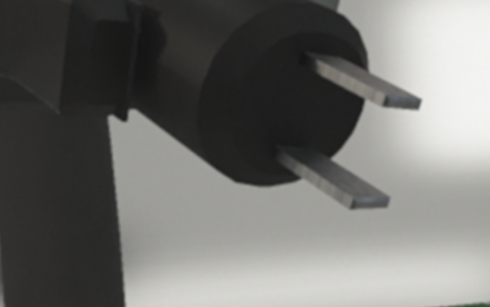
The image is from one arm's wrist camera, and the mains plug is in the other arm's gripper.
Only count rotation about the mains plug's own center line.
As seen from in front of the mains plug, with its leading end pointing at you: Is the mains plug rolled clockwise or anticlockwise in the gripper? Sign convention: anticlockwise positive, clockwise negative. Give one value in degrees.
-5
